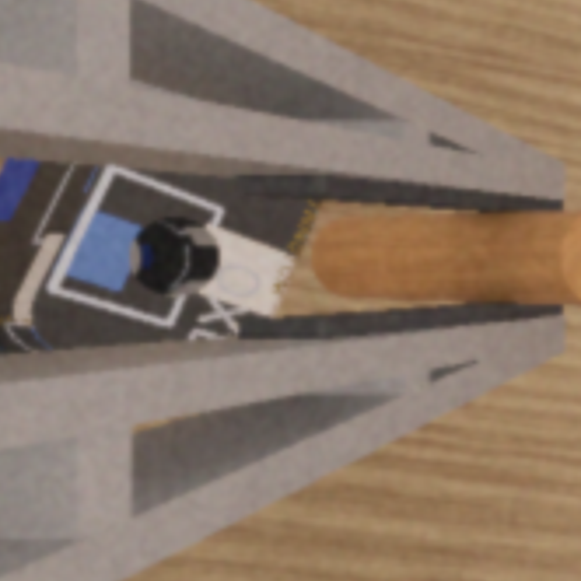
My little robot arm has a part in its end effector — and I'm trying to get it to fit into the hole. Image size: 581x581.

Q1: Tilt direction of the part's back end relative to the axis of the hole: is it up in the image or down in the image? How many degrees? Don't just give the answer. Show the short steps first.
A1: Tip at (354, 257)
30 mm back along its center line: (547, 257)
If it were straight, that would be at (547, 257)
The difference has a component of 0.0 px up in the image
At about 10.18 px/mm, that's 0.0 / 10.18 = 0.0 mm
Its back end leans asin(0.0 / 30) = 0° that way
=> 0°

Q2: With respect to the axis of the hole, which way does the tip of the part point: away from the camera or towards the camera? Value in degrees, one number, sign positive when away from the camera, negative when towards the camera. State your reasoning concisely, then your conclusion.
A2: Tip at (354, 257)
30 mm back along its center line: (547, 257)
If it were straight, that would be at (547, 257)
The difference has a component of 0.0 px towards the camera
At about 8.71 px/mm, that's 0.0 / 8.71 = 0.0 mm
Its back end leans asin(0.0 / 30) = 0° that way
=> 0

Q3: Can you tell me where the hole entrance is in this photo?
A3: (176, 256)

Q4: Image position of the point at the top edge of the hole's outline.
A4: (176, 216)

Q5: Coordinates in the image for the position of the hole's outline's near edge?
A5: (128, 256)

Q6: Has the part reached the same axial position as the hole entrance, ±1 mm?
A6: No

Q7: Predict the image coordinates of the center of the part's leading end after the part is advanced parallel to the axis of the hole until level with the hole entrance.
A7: (175, 256)
